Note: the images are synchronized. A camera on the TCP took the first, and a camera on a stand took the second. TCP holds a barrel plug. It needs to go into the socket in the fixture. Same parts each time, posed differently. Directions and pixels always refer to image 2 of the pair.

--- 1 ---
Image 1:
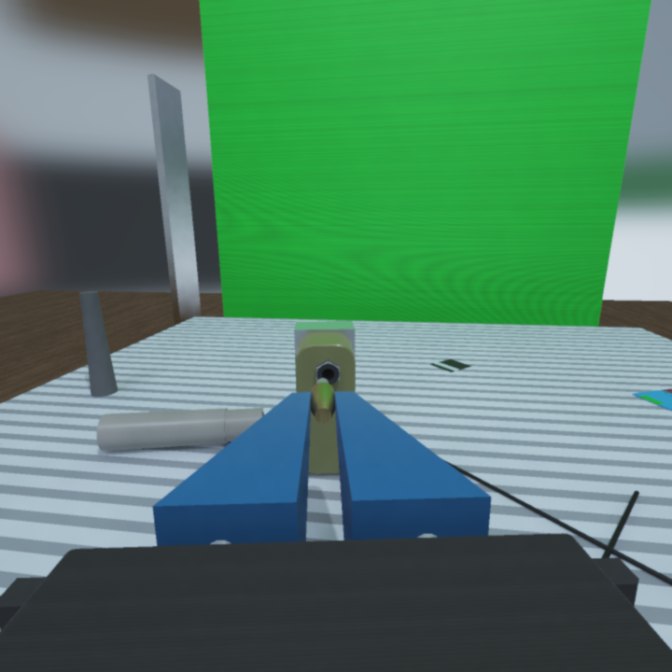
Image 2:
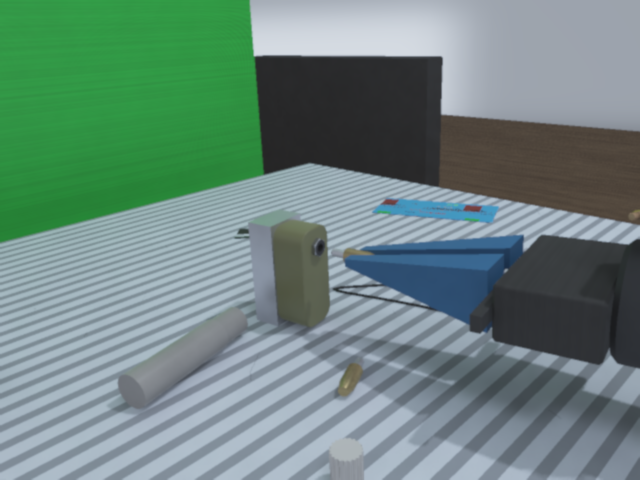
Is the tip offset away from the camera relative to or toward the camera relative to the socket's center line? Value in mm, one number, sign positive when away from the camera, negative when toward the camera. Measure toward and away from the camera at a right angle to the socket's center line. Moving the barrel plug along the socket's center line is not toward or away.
-2.5

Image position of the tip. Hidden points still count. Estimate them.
(332, 252)

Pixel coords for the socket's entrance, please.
(320, 247)

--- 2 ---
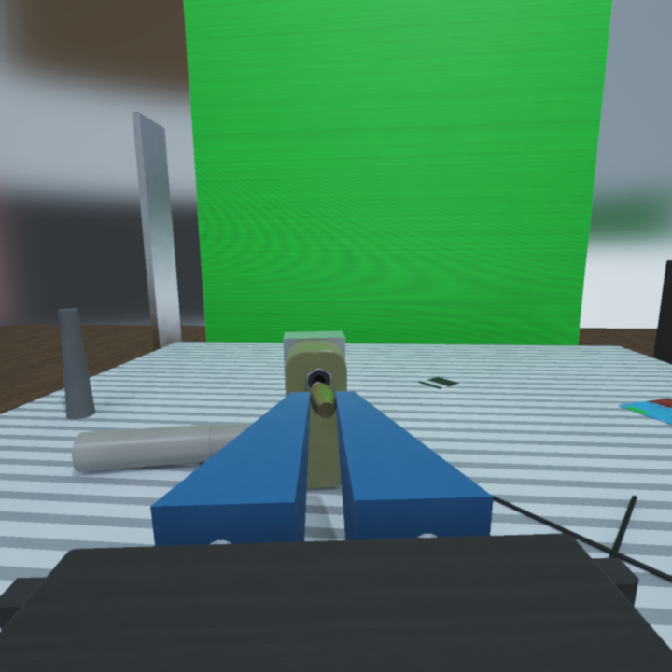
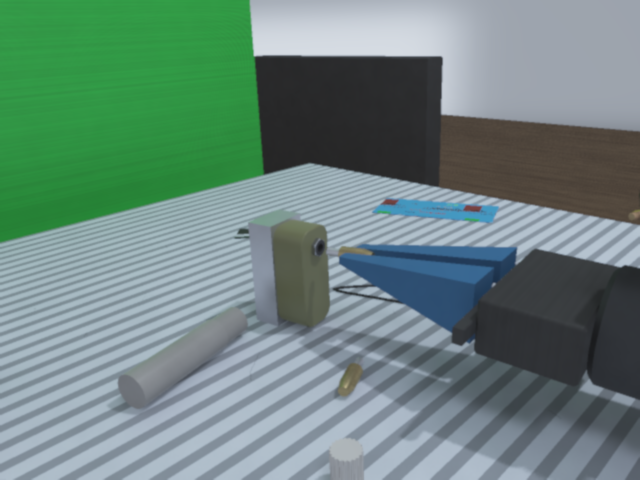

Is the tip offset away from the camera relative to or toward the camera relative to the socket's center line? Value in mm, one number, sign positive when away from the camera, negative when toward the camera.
-0.5

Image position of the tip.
(327, 251)

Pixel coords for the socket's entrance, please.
(320, 247)
